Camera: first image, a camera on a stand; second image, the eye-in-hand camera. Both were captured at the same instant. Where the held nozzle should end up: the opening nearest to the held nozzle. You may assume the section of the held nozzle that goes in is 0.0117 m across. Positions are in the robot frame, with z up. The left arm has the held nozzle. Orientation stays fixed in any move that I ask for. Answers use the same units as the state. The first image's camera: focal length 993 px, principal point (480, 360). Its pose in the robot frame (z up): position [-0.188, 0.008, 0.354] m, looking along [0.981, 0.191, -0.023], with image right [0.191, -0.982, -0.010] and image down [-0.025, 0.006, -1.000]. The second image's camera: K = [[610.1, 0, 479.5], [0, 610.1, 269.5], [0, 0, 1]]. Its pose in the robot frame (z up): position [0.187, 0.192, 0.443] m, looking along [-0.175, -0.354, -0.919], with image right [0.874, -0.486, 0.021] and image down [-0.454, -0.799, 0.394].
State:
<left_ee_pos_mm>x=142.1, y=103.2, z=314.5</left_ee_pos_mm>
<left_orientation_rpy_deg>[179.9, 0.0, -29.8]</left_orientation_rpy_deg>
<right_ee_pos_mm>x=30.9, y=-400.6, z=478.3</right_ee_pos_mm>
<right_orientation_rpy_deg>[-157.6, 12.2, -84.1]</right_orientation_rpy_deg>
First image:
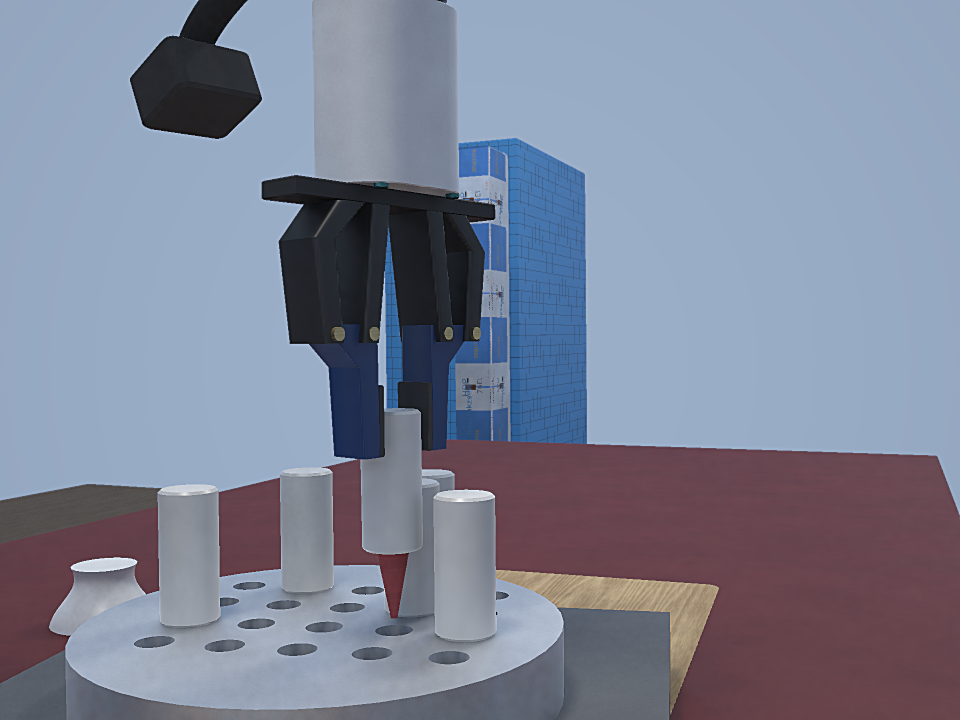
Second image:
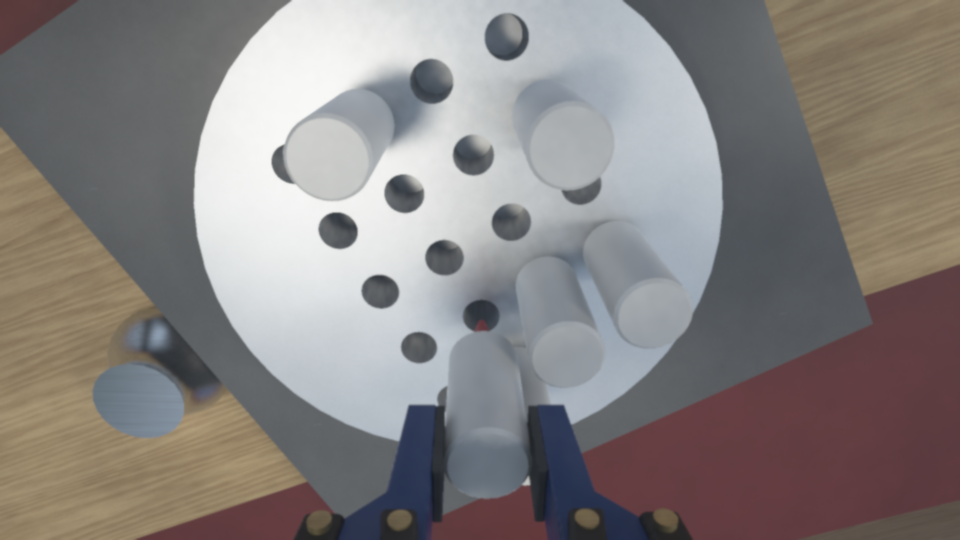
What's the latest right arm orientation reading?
[-157.6, 12.2, -84.1]

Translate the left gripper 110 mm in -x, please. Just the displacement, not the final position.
x=-110.0, y=0.0, z=0.0
